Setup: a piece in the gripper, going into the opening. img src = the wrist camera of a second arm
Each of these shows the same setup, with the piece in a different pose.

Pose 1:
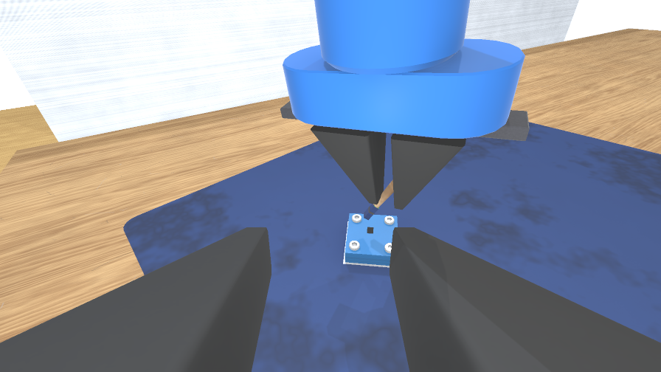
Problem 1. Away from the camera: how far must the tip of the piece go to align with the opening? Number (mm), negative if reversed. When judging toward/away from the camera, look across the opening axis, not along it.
-0.1
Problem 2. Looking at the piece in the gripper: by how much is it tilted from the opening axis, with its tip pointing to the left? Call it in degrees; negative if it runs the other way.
32
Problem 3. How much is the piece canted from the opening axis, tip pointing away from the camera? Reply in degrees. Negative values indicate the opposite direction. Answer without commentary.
-6
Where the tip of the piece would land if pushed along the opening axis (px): [365, 229]
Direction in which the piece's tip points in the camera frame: [-0.49, 0.68, 0.55]

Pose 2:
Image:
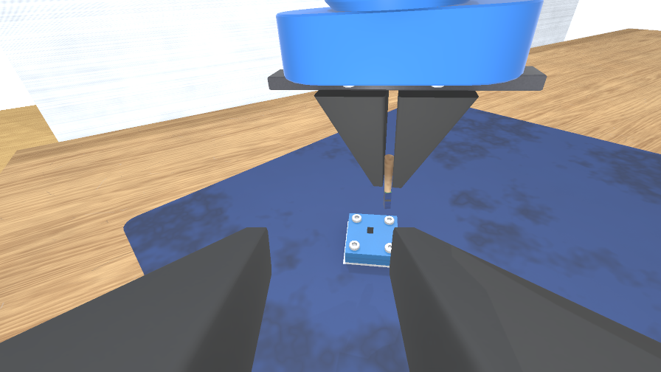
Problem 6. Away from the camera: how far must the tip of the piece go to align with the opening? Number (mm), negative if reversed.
5.1
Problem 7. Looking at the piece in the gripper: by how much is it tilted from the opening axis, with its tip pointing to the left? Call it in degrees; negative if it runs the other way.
-2
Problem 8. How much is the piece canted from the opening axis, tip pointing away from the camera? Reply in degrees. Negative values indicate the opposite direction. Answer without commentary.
-6
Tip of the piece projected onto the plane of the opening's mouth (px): [383, 237]
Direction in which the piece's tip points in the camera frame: [0.06, 0.83, 0.55]

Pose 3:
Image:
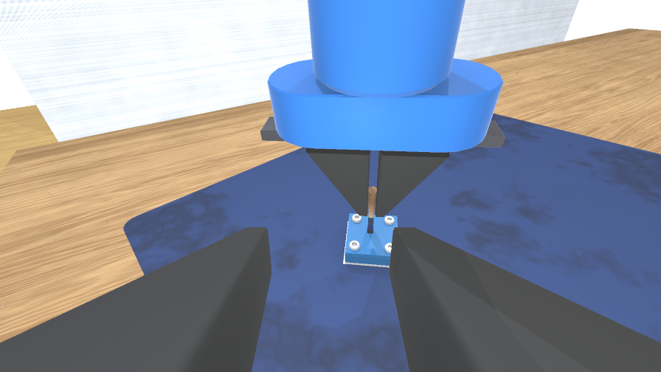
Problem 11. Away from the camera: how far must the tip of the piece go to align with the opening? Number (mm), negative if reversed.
0.0
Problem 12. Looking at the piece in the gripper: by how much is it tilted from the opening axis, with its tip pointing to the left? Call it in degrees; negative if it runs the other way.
0
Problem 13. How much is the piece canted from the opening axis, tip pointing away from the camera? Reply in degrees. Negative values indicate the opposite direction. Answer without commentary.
0
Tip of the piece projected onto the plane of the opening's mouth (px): [370, 230]
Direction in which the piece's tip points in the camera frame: [0.05, 0.77, 0.64]

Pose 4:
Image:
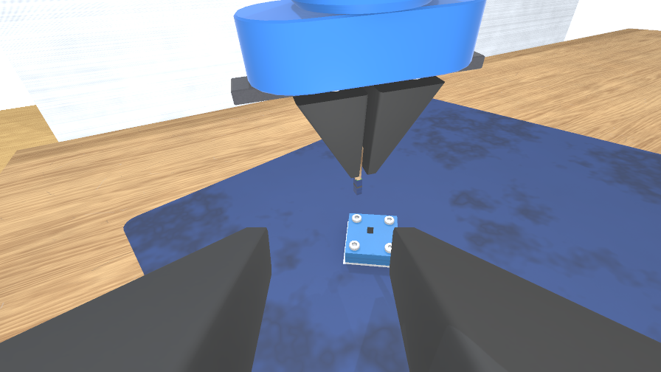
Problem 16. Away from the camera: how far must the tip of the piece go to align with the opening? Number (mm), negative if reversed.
-3.8
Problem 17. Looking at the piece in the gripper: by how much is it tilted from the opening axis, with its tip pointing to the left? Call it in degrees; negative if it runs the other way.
0
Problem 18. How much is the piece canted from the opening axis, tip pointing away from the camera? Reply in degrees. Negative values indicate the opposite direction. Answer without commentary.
0
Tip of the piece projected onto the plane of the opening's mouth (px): [357, 225]
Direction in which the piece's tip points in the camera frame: [0.05, 0.77, 0.64]

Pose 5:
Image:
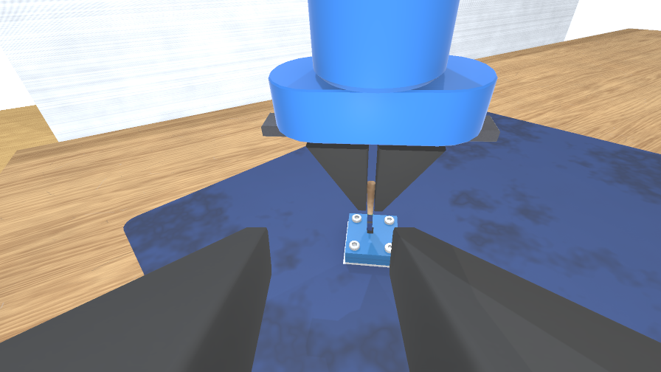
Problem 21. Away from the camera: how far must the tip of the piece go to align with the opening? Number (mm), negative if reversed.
1.2
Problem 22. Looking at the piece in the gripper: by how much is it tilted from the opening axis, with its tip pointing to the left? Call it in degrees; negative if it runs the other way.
-1
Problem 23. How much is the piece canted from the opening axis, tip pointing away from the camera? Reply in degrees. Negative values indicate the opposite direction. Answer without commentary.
-17
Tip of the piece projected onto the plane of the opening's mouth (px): [369, 231]
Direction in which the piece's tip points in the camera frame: [0.02, 0.92, 0.39]
